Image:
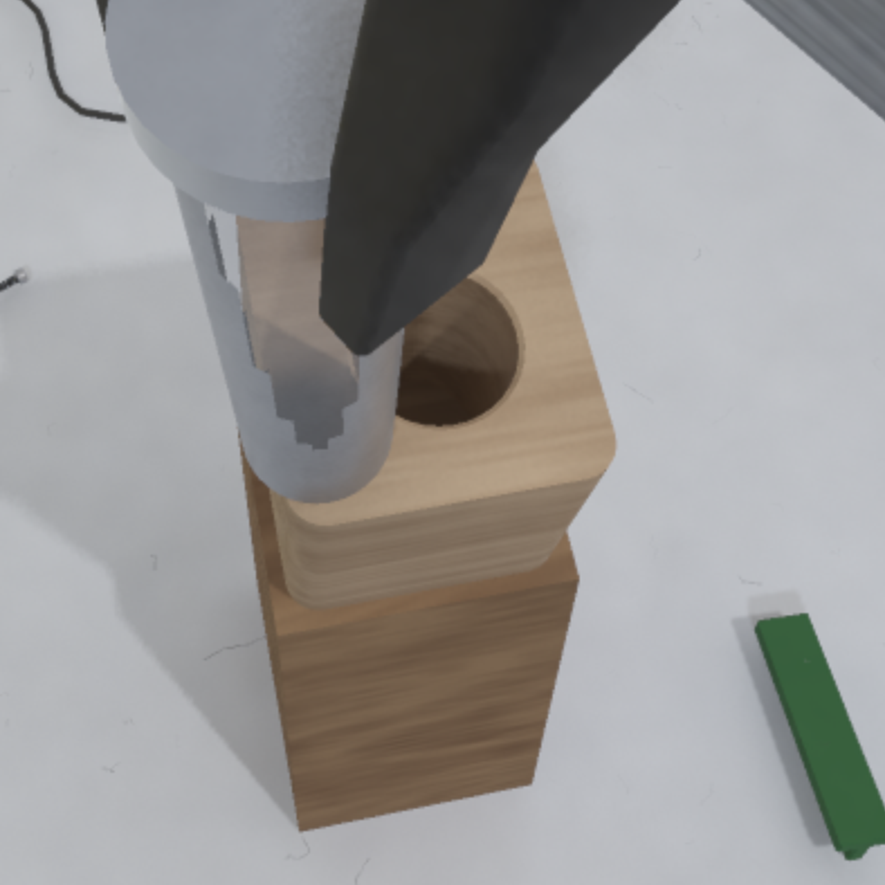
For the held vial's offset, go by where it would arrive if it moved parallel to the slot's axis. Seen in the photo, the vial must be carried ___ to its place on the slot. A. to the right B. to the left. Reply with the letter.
A
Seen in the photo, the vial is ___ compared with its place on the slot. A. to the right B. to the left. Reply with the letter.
B
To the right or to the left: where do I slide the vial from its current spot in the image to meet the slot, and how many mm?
To the right, 15.1 mm
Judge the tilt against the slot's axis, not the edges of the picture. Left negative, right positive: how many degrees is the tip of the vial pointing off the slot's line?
2°
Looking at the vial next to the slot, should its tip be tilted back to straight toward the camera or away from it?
Its tip should be tilted back toward the camera.
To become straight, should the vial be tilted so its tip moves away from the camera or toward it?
It should be tilted so its tip moves toward the camera.
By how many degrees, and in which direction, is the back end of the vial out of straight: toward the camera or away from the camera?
4°, toward the camera
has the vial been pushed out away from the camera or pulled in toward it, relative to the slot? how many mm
pulled in toward the camera, 16.3 mm
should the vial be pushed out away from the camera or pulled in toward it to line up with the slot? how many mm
pushed out away from the camera, 16.3 mm
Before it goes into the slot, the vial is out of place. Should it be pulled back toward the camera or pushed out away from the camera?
Pushed out
